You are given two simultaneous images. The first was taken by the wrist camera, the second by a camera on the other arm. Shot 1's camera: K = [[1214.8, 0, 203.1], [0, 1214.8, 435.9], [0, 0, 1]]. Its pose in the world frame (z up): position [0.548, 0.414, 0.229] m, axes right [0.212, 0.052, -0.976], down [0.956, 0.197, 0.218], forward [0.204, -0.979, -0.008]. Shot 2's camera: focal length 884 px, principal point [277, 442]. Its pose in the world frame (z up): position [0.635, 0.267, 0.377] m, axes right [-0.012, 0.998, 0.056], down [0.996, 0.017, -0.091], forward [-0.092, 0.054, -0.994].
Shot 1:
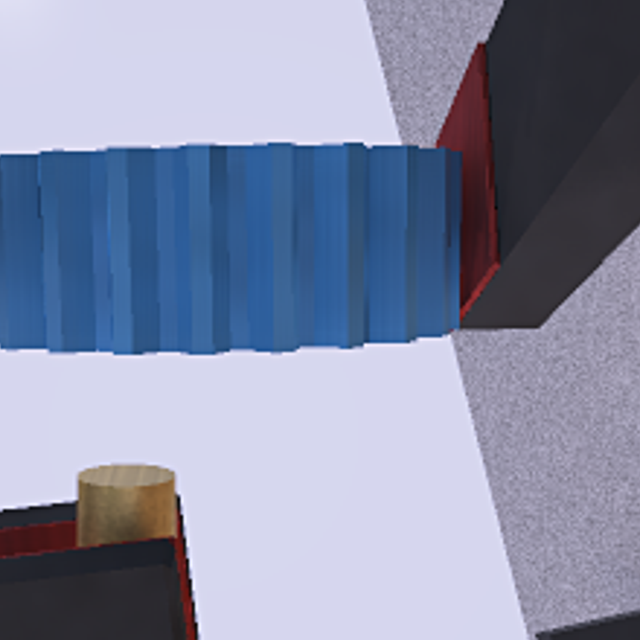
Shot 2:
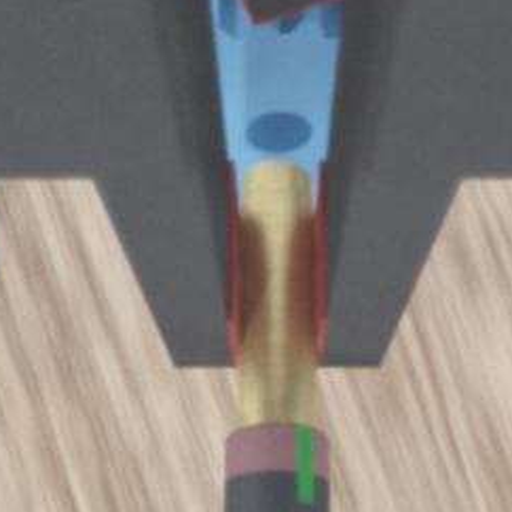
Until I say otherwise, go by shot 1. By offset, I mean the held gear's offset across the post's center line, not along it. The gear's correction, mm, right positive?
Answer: -10.1 mm

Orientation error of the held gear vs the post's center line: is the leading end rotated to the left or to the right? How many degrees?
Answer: Right, 1°

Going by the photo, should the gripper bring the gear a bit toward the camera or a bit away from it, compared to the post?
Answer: A bit away from the camera, 0.7 mm.

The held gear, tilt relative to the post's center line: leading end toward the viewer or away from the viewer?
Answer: Toward
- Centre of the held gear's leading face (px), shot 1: [212, 330]
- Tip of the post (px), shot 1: [126, 474]
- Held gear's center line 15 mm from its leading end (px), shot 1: [209, 196]
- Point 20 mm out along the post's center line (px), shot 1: [124, 304]
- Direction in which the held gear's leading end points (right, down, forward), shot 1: [0.02, 0.99, 0.17]
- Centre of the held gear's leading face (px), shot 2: [279, 133]
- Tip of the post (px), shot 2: [277, 183]
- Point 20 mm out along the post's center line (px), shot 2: [277, 81]
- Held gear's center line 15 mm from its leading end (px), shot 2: [276, 62]
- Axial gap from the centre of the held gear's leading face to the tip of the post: 17.1 mm
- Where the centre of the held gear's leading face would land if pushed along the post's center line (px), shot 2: [279, 216]
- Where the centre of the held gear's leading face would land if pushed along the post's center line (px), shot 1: [212, 475]

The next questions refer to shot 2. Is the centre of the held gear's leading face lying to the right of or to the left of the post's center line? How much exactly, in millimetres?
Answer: Right, 0.3 mm
